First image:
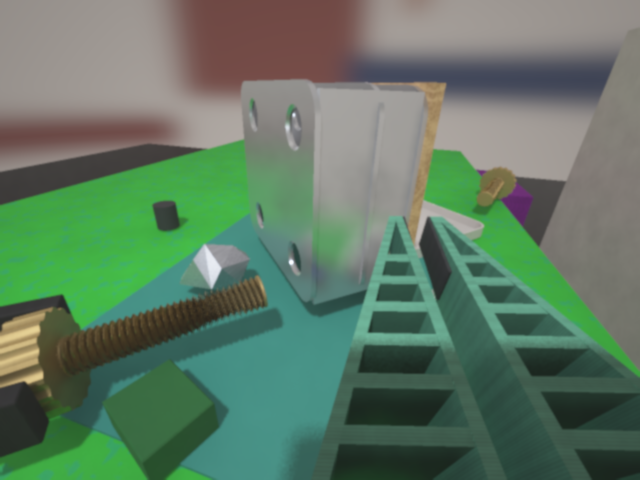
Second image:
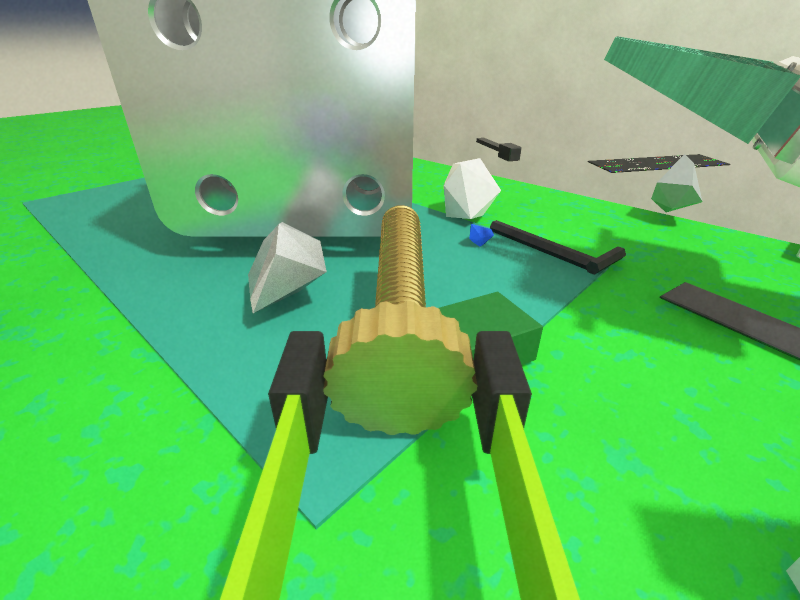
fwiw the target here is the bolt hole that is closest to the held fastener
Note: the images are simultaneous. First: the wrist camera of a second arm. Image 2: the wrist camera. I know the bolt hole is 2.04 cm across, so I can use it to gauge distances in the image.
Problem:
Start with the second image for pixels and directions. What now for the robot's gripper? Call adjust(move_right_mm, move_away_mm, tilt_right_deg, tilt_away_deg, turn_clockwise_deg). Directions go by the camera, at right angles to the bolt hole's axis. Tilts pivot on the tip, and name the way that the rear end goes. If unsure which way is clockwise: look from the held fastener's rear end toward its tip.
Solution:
adjust(-21.3, -1.9, 0, -6, 0)
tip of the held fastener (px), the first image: [262, 291]
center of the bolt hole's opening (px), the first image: [294, 258]
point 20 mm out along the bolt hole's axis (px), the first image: [265, 264]
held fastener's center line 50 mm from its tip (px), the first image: [170, 321]
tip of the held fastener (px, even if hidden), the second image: [400, 222]
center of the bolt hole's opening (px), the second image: [363, 195]
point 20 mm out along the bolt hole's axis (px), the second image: [360, 208]
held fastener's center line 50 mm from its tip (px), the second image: [400, 278]
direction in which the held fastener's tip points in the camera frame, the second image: [0.00, -0.62, 0.78]
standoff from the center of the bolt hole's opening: 28.1 mm
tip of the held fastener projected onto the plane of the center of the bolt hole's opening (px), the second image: [400, 203]
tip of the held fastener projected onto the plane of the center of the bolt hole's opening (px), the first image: [306, 280]
